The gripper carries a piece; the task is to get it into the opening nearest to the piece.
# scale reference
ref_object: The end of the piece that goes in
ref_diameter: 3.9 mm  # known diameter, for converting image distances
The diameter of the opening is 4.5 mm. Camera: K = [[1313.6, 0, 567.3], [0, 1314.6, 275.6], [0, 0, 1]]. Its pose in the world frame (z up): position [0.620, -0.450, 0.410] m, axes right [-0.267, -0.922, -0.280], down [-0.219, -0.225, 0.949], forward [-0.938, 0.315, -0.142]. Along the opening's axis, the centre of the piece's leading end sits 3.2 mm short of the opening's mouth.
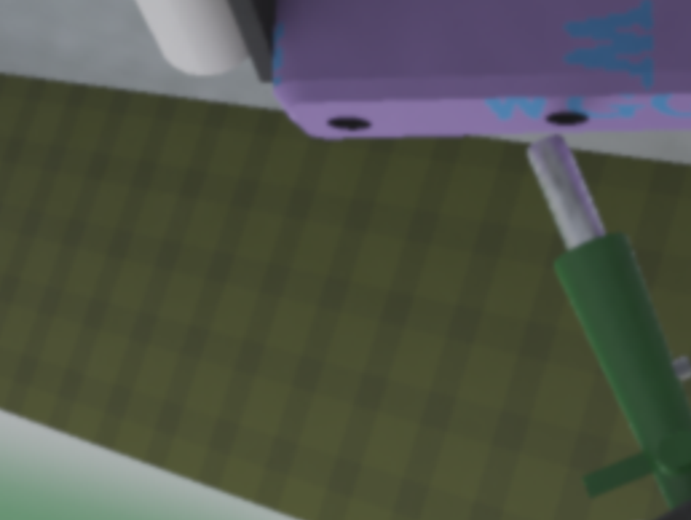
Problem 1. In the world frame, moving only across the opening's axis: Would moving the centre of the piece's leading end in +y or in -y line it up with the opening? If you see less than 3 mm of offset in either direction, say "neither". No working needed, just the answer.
neither
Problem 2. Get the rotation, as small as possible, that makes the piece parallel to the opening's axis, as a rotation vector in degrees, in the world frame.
[-22, 2, 0]
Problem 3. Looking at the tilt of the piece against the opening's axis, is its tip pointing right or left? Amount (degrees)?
left, 21°
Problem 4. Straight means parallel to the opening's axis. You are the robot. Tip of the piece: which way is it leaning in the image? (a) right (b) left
b
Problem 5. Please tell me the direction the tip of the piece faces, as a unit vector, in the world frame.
[0.04, 0.63, -0.78]
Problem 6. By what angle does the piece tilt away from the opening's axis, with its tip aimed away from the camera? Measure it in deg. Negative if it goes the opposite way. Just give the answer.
5
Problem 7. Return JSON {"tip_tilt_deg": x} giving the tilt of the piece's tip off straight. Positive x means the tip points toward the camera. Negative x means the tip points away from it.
{"tip_tilt_deg": -5}
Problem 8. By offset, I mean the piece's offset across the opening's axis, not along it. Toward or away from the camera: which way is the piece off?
Toward the camera
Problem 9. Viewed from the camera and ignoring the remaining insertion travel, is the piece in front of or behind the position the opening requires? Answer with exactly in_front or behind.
in_front
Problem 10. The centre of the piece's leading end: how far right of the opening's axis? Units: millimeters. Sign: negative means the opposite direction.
-2
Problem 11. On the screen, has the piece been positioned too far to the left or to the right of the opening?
It has been positioned too far to the left.
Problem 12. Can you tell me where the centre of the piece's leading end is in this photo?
(545, 144)
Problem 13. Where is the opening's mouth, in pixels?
(567, 118)
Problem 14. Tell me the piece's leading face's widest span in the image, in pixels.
40 px
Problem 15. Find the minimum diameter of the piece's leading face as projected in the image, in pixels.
15 px
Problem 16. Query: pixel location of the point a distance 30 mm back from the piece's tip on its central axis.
(665, 427)
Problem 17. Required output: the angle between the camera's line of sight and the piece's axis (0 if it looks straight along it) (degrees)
69°
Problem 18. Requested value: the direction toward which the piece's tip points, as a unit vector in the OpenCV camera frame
[-0.37, -0.89, 0.27]
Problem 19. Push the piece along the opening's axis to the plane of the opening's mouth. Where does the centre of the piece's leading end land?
(545, 113)
